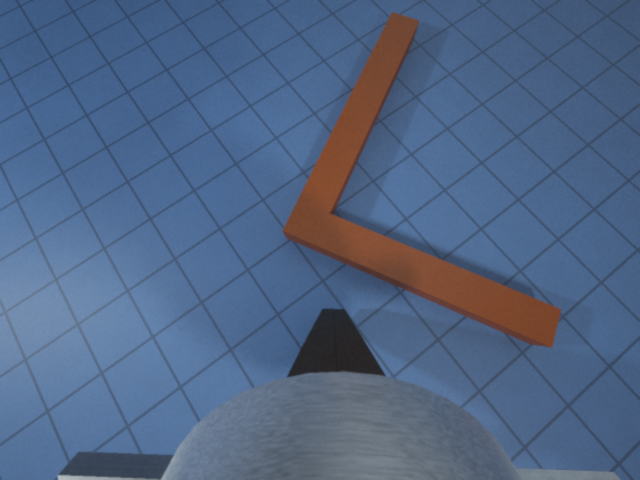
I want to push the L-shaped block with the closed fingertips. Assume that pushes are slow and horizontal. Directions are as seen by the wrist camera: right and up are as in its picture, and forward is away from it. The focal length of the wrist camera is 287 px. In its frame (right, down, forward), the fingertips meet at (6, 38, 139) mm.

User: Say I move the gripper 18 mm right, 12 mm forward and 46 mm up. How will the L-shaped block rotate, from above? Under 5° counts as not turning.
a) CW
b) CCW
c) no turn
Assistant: c
